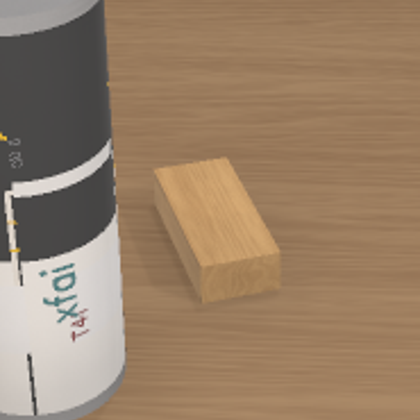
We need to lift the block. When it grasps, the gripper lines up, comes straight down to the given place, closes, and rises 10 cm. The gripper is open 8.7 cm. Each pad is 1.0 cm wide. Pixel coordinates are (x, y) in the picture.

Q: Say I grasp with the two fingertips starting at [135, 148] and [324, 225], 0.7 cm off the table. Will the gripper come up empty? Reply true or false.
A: true
